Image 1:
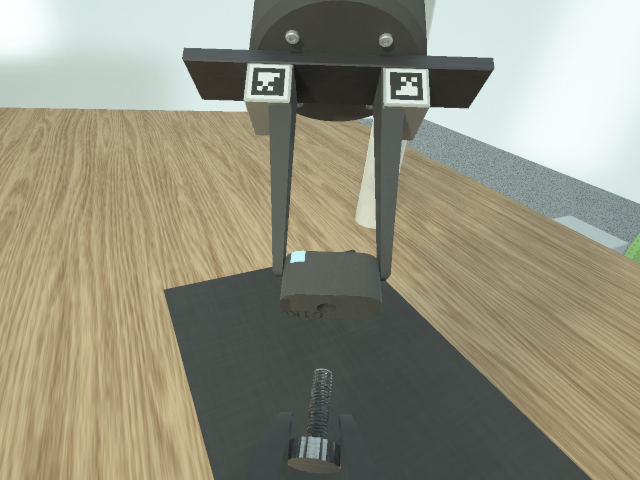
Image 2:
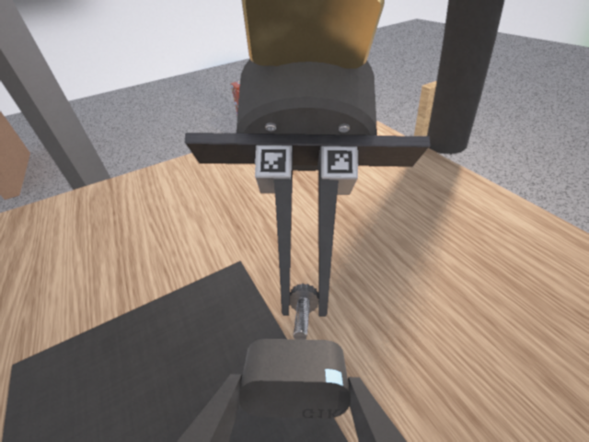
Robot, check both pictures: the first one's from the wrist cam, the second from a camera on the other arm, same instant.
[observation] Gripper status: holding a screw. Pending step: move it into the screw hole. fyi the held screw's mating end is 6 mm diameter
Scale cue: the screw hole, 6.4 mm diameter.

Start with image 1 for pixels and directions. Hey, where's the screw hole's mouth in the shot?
[326, 308]

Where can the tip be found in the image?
[323, 372]

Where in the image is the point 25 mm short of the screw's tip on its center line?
[313, 465]

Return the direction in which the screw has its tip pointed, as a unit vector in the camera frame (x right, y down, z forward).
[0.11, -0.69, 0.71]

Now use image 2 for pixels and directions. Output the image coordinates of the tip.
[300, 336]

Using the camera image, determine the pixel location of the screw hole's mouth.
[299, 358]

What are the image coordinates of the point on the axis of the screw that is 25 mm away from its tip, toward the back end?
[304, 295]

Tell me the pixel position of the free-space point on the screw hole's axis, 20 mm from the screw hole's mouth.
[299, 320]

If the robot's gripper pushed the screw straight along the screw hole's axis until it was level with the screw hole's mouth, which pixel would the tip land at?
[300, 373]

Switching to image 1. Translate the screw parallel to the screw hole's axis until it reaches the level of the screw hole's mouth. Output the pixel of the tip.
[324, 318]

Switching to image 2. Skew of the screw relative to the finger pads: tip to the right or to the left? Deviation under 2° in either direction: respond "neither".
left

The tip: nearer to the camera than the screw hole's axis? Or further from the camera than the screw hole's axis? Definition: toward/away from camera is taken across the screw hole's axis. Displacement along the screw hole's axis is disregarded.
further

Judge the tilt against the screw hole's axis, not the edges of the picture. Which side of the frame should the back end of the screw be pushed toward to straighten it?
Left

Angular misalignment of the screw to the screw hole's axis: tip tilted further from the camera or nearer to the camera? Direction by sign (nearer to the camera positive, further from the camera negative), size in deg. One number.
-5.7

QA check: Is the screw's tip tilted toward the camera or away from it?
The tip is tilted 5.7° away from the camera.

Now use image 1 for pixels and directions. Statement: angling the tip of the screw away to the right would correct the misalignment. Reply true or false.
false

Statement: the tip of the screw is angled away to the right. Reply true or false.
true
